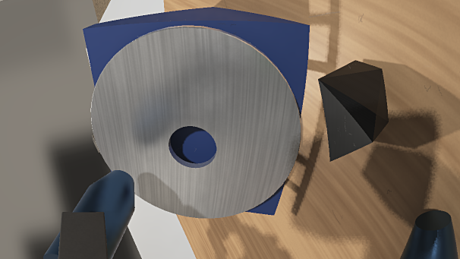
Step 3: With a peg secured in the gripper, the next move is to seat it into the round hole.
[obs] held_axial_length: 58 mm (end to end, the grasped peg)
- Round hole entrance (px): [192, 148]
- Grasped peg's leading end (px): [121, 180]
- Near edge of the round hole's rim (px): [202, 128]
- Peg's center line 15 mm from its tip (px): [110, 200]
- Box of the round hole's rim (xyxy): [168, 126, 216, 168]
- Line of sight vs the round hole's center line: 35°
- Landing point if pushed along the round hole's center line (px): [134, 158]

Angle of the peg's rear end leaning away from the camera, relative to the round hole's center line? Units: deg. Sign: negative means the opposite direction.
2

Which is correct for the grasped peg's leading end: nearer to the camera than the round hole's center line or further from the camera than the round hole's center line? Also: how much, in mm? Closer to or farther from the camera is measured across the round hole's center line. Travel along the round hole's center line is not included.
24.2 mm further

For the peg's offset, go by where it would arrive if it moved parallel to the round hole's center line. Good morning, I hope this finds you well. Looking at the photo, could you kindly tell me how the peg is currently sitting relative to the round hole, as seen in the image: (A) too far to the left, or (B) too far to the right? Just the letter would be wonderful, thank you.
A

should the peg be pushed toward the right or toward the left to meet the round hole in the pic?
toward the right

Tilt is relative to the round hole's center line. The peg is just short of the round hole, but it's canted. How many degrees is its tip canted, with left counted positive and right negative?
+3°

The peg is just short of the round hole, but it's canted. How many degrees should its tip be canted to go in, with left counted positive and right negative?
-3°
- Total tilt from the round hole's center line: 4°
